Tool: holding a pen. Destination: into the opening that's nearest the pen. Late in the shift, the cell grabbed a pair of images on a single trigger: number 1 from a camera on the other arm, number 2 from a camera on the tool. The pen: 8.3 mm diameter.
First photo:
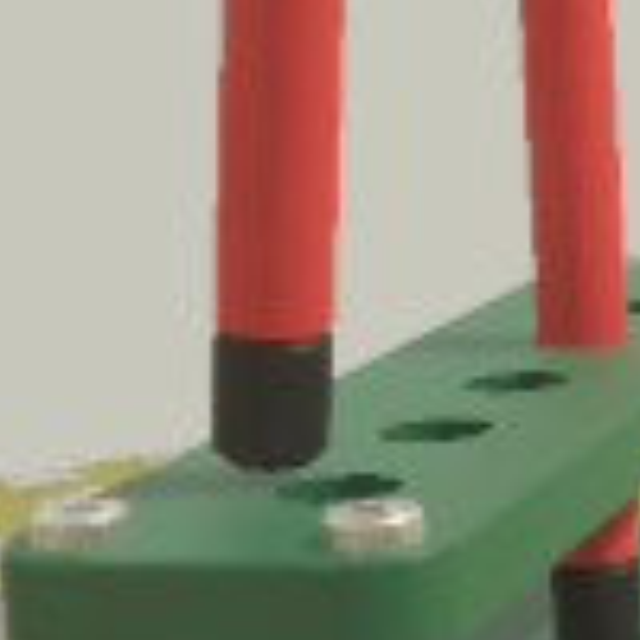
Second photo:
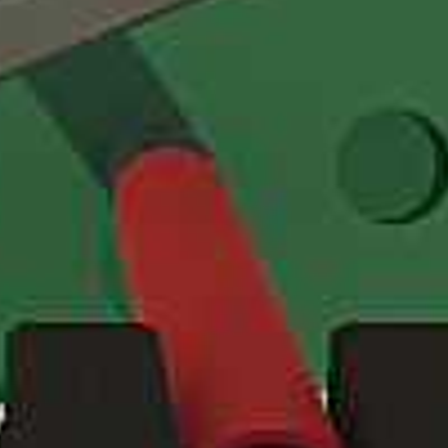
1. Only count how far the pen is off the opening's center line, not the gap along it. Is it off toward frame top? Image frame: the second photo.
Yes
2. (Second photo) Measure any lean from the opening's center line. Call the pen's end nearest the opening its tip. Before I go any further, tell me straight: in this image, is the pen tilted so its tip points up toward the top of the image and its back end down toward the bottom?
Yes
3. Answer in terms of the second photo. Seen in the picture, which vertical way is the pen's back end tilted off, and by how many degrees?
Down, 8.9°
